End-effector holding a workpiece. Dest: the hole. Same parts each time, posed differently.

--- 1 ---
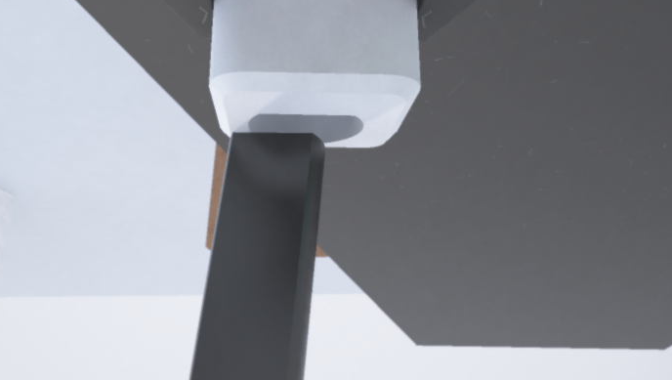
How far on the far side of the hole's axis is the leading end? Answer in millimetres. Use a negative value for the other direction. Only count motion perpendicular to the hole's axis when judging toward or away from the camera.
7
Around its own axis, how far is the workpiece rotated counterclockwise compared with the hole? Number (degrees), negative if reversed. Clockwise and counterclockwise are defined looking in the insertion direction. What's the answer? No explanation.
12
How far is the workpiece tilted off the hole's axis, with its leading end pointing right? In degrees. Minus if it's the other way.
5
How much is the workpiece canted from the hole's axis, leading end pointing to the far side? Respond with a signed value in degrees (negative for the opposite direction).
10

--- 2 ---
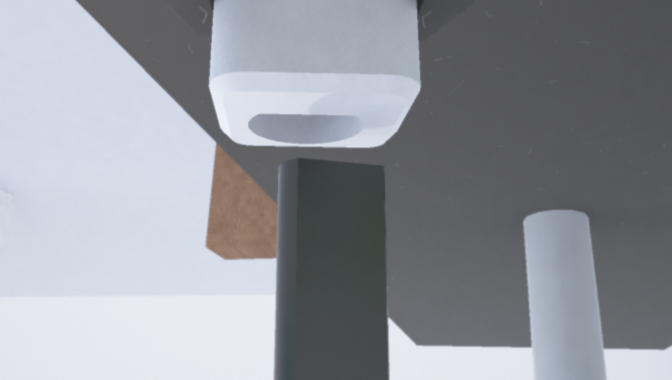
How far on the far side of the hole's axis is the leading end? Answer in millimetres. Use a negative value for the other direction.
-2
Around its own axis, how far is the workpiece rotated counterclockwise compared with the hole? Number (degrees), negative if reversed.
-14
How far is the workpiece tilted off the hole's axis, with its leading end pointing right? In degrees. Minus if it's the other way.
0
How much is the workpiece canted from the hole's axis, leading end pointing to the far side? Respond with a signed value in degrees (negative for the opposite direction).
0

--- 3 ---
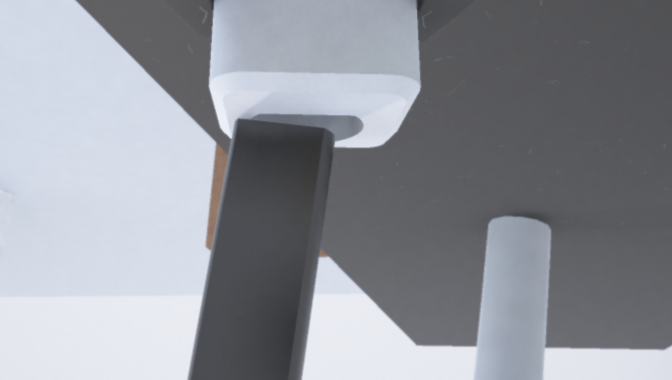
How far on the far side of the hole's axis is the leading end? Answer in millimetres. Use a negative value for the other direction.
-1
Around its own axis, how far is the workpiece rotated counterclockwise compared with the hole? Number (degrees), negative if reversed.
7
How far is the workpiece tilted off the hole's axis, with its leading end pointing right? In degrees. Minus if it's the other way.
8
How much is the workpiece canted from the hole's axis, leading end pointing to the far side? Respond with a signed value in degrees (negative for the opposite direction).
-2

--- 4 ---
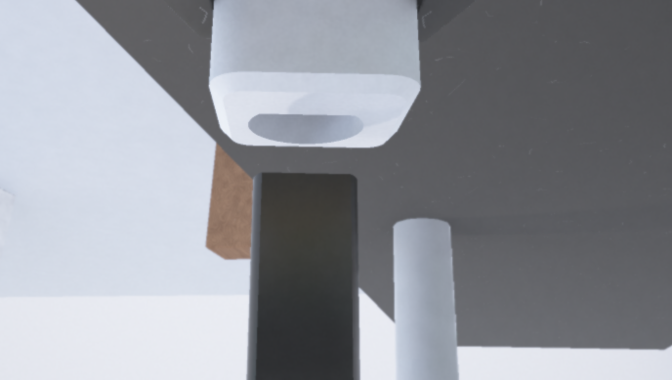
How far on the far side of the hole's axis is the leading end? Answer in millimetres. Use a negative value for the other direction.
0
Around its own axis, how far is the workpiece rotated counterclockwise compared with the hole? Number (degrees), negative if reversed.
0
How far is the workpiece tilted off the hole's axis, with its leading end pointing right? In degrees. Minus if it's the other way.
0
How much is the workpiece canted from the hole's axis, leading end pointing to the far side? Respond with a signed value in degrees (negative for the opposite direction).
0

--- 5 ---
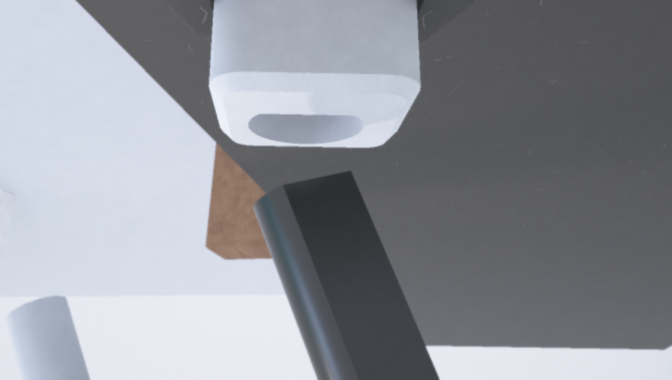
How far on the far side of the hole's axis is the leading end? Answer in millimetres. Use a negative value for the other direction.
0
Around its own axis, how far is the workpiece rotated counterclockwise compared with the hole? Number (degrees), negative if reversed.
-31
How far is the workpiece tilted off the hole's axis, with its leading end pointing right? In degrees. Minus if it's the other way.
-22

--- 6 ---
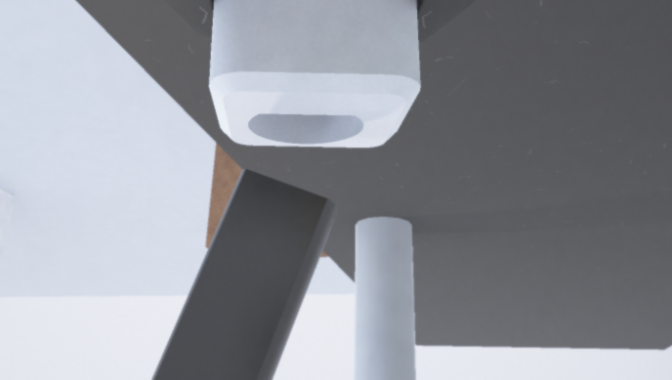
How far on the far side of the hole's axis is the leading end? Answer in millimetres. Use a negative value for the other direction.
1
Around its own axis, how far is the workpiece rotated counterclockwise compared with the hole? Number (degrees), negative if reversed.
8
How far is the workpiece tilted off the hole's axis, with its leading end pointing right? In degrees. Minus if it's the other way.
21
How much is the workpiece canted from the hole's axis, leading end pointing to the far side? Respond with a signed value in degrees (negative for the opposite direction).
-1

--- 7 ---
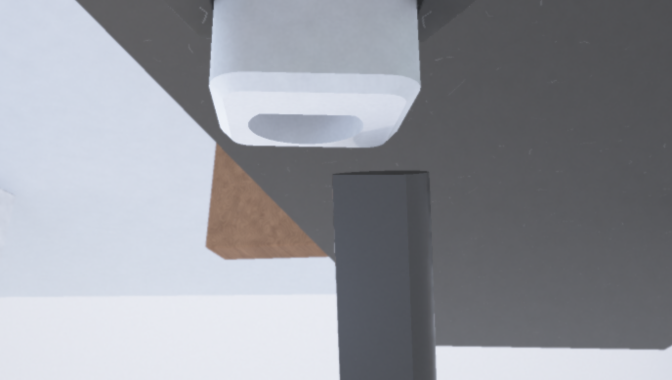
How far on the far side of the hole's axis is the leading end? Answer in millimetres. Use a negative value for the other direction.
11
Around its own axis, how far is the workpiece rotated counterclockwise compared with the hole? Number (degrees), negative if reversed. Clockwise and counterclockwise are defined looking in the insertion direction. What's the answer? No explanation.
35
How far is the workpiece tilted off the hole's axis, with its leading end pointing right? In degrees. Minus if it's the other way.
-2
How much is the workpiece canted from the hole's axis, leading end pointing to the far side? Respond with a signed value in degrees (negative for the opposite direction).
-17

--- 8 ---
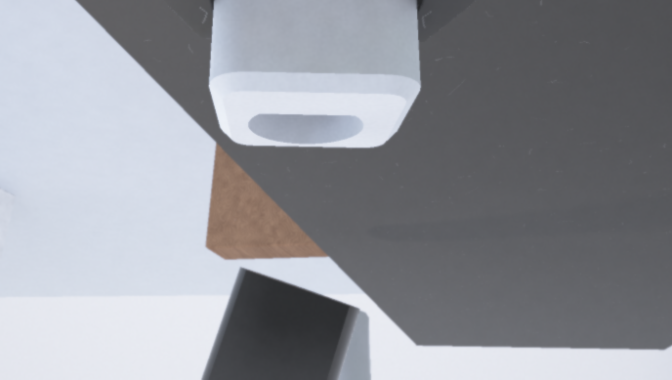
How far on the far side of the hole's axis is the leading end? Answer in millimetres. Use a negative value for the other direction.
-16
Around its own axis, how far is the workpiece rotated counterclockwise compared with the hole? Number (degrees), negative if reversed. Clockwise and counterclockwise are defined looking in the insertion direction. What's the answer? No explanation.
5
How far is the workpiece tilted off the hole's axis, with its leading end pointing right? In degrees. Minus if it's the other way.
18
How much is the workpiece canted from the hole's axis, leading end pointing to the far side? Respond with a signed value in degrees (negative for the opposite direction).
-5
